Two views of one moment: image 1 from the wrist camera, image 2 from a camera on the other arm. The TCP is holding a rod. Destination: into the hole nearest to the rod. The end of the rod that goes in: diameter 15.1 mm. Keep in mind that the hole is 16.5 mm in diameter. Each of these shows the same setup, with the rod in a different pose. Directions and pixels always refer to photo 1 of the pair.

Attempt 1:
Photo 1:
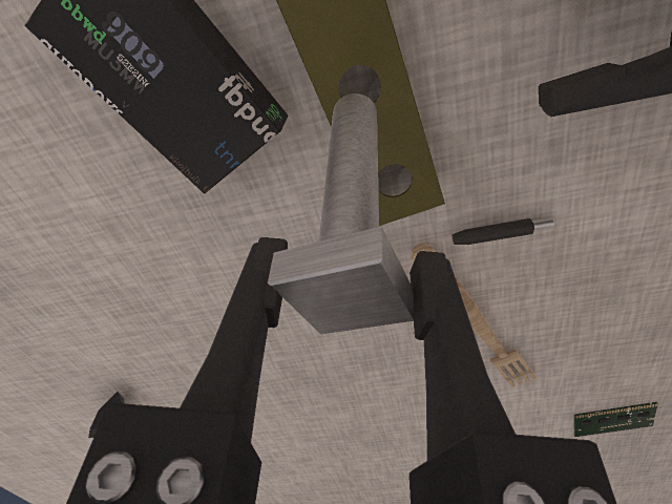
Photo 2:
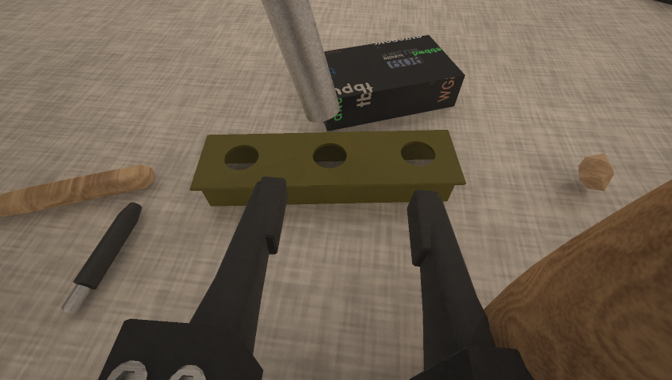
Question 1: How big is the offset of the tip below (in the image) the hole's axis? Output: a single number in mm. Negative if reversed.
3.3

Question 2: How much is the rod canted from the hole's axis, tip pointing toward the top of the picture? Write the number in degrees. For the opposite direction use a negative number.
16

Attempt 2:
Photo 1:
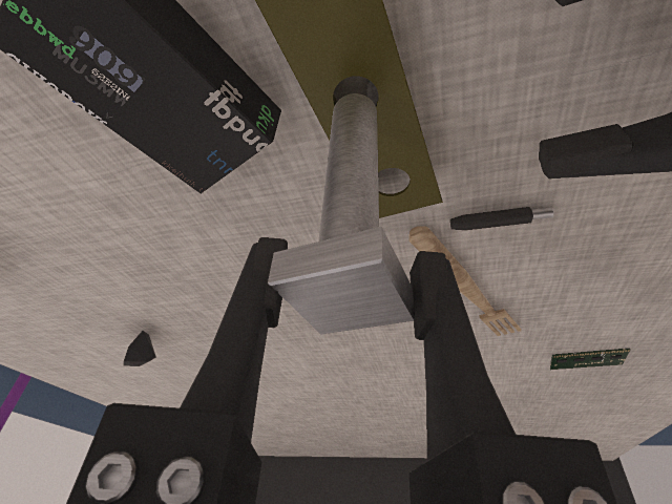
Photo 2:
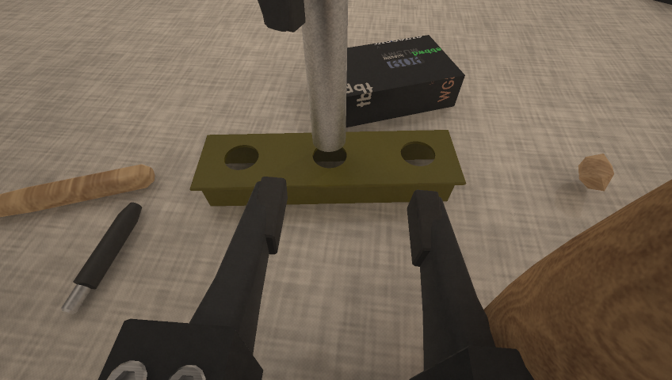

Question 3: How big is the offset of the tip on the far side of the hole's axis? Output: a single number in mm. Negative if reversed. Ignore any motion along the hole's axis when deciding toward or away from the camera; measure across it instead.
0.0

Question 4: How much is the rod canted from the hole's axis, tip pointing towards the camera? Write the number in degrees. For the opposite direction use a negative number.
0

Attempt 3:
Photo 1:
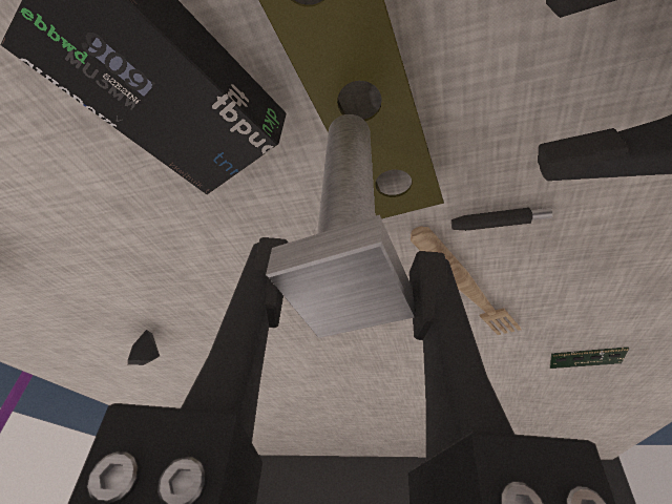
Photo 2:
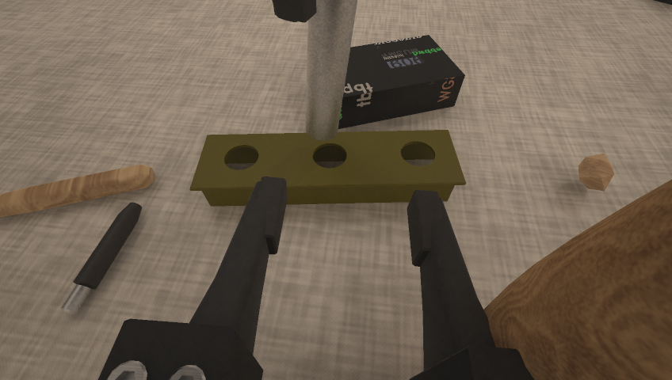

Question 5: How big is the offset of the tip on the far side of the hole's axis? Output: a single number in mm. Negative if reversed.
5.2

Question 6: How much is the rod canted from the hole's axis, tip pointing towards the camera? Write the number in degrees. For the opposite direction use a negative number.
-8
